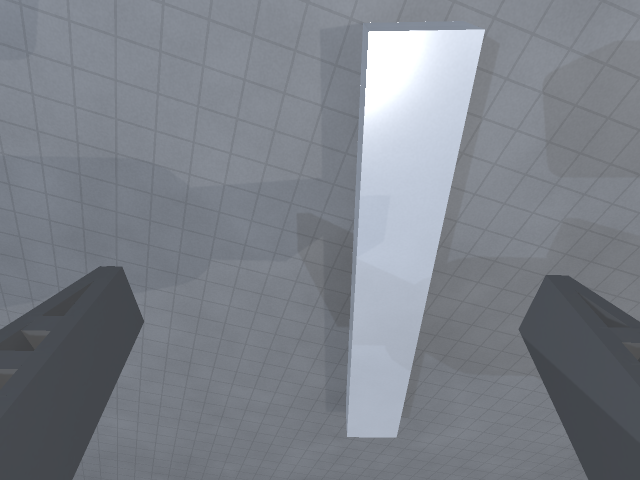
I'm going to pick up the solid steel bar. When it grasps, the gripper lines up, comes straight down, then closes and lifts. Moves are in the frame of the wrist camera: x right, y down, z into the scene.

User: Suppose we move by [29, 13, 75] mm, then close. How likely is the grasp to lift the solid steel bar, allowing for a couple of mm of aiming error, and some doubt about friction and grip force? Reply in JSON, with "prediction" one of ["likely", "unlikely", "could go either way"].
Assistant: {"prediction": "likely"}
